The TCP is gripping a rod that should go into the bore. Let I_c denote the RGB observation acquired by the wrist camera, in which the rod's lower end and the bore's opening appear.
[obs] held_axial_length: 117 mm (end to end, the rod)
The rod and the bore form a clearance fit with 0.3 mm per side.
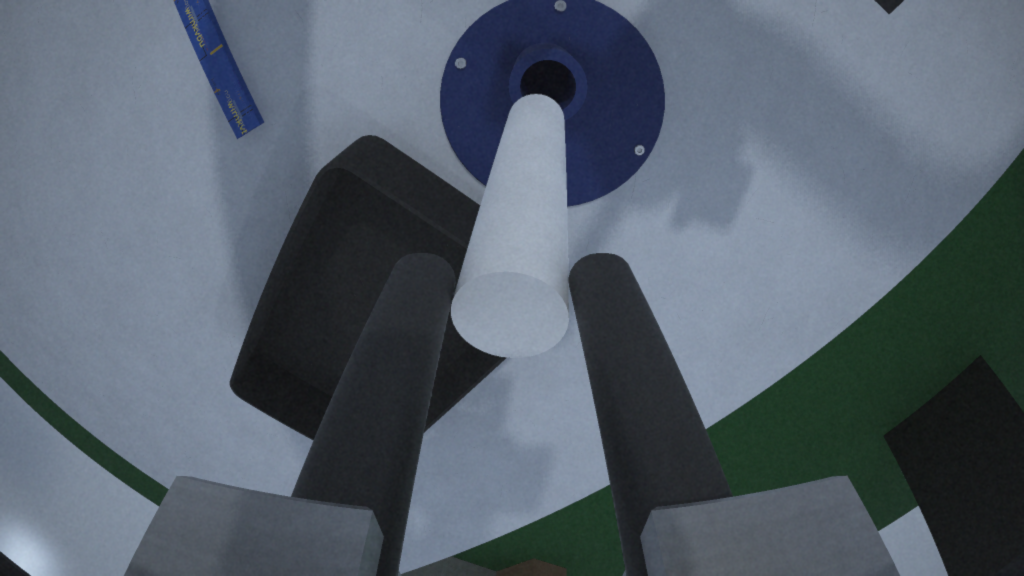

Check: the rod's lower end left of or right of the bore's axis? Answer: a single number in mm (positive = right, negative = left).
-5
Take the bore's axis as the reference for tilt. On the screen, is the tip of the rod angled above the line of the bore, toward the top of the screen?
Yes
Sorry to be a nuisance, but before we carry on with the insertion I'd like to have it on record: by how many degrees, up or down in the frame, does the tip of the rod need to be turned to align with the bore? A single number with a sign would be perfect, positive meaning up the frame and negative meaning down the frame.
-6°
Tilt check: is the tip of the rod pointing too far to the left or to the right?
right
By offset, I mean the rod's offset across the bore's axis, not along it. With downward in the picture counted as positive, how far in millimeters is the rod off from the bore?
+13 mm
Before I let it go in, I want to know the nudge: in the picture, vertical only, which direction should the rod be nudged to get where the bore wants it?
Up
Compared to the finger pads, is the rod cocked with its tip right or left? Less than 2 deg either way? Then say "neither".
right
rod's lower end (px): (536, 120)
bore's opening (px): (548, 86)
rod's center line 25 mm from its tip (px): (533, 142)
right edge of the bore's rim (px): (576, 88)
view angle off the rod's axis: 19 deg
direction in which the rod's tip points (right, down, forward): [0.09, -0.64, 0.76]
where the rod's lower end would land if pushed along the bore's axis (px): (536, 115)
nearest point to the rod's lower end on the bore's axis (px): (548, 90)
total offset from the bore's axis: 14 mm
